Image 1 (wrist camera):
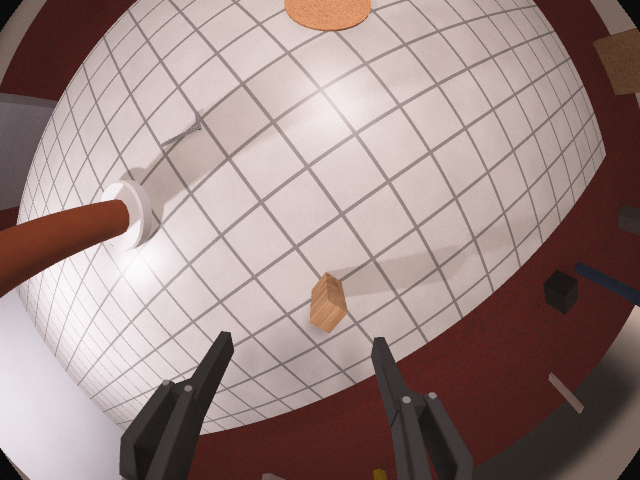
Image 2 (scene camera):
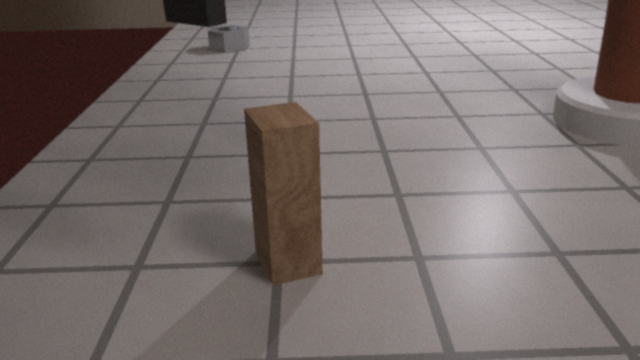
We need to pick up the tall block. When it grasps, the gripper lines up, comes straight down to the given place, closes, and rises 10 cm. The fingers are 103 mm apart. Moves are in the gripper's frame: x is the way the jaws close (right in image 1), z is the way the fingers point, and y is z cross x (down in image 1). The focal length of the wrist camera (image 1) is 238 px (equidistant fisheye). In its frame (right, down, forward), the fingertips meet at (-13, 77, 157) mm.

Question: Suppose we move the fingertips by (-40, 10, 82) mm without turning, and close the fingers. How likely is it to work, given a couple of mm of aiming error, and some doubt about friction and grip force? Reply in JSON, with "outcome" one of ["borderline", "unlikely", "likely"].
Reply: {"outcome": "unlikely"}
